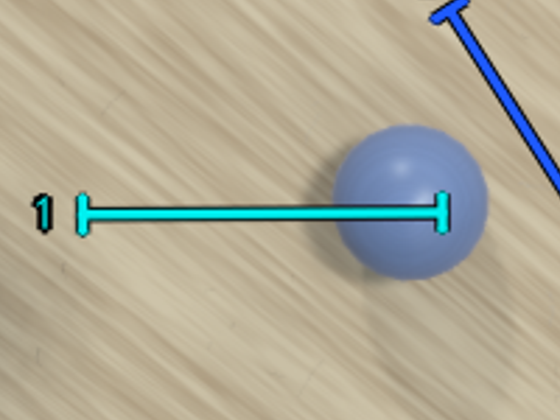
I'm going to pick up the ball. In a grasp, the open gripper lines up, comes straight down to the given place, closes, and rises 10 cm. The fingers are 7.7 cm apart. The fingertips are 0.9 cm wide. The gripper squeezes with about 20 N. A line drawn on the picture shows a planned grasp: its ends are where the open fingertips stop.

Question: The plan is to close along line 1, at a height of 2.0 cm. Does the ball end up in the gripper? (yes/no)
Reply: no
